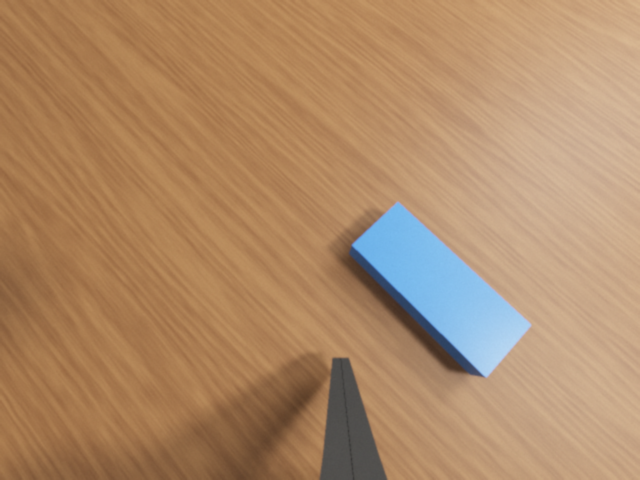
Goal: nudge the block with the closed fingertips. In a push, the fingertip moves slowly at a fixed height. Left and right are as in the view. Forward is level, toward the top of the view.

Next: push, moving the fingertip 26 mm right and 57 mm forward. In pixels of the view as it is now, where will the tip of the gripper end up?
(397, 229)

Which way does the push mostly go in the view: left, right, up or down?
up

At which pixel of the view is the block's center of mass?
(433, 286)

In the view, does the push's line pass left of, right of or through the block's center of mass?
Left of it

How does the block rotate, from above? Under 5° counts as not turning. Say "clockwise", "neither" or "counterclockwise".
clockwise
